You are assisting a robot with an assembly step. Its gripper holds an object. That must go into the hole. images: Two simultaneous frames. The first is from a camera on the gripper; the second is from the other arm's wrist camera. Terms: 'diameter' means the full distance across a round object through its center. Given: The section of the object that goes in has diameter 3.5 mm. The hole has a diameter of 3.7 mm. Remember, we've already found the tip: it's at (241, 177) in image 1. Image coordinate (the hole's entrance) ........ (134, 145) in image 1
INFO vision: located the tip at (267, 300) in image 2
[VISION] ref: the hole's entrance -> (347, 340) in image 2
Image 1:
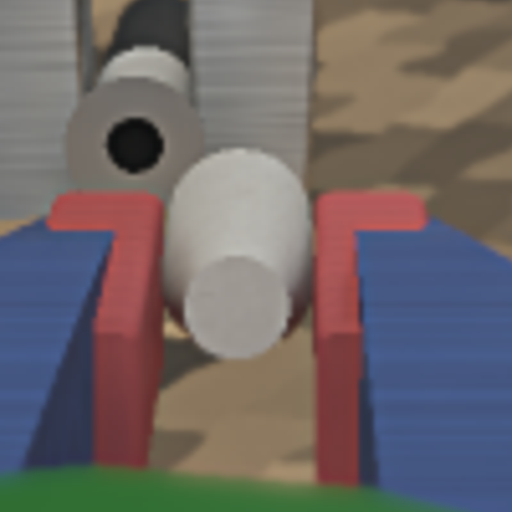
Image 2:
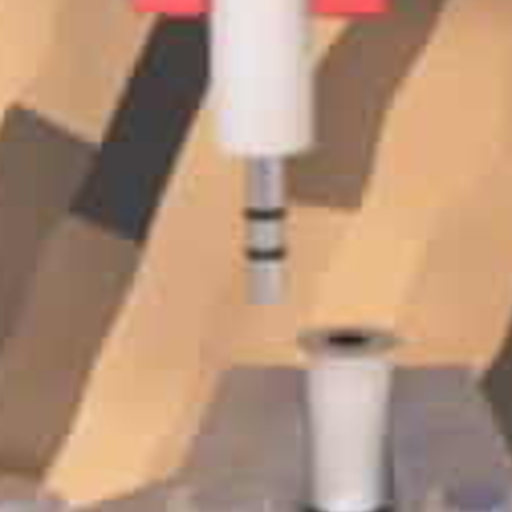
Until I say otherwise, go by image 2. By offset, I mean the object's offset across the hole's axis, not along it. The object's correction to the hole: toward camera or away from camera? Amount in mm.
Toward camera, 1.8 mm.

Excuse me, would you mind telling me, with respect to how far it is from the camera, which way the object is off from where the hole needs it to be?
Too far from the camera

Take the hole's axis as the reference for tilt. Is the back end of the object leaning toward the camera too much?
Yes

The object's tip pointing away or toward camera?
away

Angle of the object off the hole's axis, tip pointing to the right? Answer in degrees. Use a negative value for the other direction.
1
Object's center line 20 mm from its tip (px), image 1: (239, 239)
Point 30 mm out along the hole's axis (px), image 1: (107, 261)
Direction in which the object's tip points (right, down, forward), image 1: [-0.01, -0.08, 1.00]
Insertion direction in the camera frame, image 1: [0.00, -0.13, 0.99]
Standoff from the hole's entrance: 3.1 mm
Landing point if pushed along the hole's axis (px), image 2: (267, 334)
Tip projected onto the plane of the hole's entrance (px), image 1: (242, 166)
